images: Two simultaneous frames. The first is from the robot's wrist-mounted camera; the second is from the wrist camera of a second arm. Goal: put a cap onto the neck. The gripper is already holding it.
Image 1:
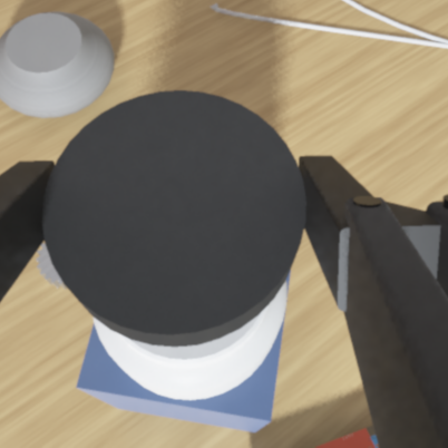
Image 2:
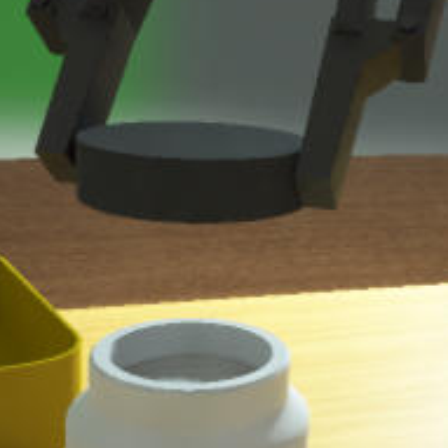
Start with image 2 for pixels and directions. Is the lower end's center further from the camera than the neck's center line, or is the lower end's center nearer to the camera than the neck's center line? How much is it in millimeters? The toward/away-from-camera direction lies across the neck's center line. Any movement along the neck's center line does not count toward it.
Nearer, 0.4 mm
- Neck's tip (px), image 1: (187, 272)
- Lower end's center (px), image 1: (180, 223)
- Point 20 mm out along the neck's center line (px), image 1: (184, 251)
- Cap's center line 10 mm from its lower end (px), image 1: (177, 207)
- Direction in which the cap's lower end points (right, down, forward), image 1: [-0.06, 0.46, 0.88]
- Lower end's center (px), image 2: (194, 195)
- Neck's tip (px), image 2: (191, 350)
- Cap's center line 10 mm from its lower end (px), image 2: (195, 155)
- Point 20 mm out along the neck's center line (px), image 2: (193, 274)
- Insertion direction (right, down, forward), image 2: [-0.06, 0.97, 0.22]
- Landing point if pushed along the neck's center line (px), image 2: (191, 350)
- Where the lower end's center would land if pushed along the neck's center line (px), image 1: (187, 271)
